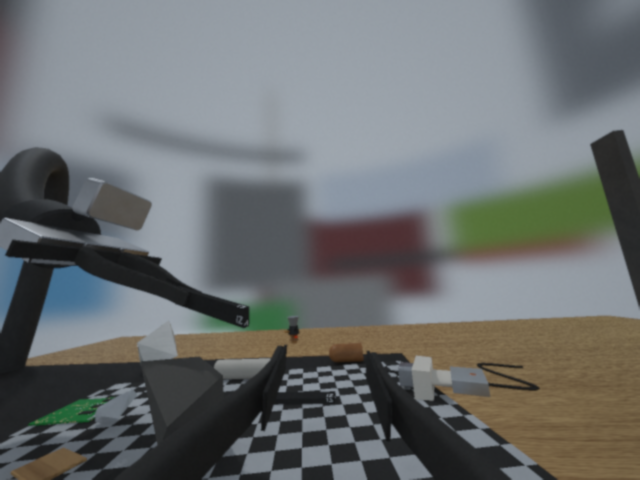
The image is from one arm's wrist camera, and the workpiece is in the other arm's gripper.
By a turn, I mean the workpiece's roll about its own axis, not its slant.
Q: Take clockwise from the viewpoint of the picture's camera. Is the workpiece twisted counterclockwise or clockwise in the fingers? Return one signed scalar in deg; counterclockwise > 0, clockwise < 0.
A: 15

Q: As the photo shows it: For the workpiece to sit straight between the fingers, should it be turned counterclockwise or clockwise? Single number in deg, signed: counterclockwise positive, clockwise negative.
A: -15
